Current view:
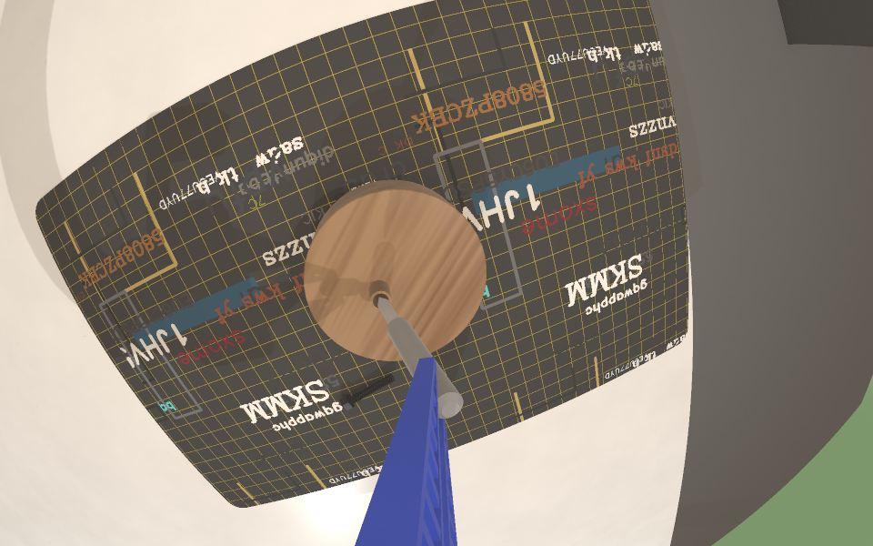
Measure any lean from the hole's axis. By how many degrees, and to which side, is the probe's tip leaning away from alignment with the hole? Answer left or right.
9.7 degrees, left

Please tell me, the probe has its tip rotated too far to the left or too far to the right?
Too far to the left.

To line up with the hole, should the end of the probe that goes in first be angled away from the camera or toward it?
toward

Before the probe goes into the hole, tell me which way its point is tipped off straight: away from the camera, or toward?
Away

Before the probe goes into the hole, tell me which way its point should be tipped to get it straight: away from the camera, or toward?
Toward

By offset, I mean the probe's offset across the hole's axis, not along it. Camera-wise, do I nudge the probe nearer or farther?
farther

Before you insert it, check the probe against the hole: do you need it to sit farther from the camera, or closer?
Farther
